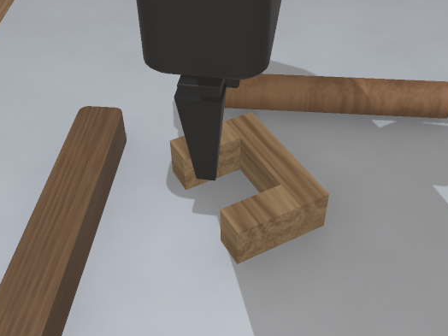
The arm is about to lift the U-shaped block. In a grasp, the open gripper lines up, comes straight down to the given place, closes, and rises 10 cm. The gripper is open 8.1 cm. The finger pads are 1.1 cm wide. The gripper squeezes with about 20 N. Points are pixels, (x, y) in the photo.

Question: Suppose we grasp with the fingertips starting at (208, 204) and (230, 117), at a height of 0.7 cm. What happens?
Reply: It's held firmly, and lifts cleanly.
